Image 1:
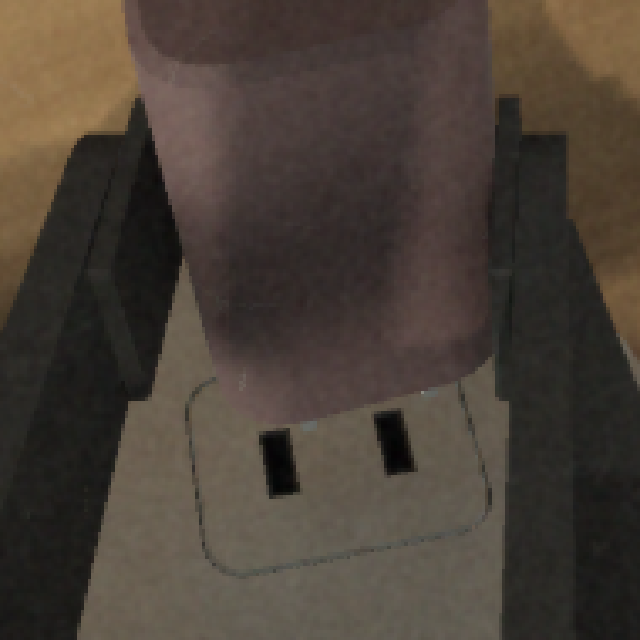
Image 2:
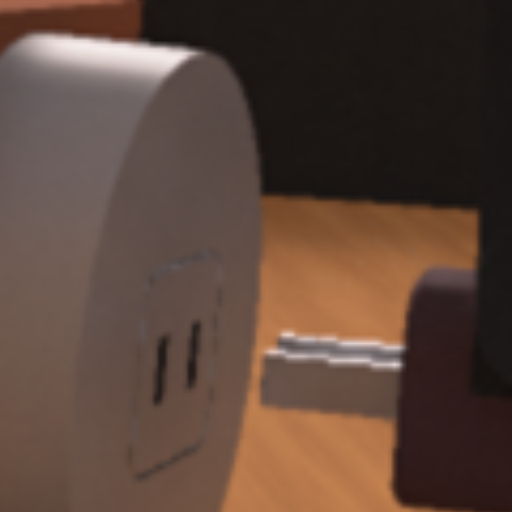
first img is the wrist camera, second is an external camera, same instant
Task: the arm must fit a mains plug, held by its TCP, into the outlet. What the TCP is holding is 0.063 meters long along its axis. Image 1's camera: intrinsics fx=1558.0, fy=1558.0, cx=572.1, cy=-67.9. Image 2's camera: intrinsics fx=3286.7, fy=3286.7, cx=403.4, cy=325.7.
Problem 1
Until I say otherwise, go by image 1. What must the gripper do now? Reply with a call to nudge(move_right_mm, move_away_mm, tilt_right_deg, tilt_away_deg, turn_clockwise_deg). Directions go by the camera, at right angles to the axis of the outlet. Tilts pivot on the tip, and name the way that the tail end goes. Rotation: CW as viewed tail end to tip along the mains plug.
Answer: nudge(-2.4, 0.4, 8, 3, 1)

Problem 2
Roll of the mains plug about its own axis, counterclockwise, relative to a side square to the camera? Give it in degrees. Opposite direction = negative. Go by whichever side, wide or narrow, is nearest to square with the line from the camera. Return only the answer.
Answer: 4

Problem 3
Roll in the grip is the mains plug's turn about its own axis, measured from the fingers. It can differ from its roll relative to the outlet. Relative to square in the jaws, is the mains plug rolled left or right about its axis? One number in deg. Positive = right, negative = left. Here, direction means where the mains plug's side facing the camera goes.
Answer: 17

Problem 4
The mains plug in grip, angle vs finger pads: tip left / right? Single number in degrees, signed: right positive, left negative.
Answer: 0
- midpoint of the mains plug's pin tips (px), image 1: x=365, y=390
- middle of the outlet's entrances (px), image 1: x=337, y=451
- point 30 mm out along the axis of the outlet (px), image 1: x=350, y=275
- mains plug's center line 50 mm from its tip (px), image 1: x=313, y=56
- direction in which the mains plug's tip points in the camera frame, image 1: [0.00, 0.76, 0.65]
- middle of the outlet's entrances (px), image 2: x=177, y=362
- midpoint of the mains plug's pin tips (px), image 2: x=269, y=369
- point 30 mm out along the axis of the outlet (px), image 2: x=421, y=395
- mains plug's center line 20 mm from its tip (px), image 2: x=438, y=386
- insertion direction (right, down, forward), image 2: [-0.97, -0.13, 0.22]
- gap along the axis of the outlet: 11.9 mm
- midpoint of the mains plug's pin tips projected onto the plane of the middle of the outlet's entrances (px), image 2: x=172, y=356
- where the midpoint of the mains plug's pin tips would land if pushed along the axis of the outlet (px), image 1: x=359, y=455

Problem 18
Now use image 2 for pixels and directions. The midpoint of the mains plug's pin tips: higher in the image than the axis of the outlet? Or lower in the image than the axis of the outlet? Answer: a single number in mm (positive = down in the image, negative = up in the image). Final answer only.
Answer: -0.6

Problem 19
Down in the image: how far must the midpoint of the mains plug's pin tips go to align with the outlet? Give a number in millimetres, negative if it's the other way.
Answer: 0.6

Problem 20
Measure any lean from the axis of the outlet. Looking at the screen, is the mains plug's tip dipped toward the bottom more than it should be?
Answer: Yes

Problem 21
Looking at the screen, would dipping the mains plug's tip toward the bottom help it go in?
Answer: No

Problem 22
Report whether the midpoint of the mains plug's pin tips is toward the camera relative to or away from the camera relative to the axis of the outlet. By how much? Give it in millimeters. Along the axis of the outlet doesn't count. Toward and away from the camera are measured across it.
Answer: toward, 2.4 mm

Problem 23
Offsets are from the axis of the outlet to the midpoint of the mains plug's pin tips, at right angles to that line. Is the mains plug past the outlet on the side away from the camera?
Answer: No

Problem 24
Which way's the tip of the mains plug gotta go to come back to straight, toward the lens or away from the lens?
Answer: Away
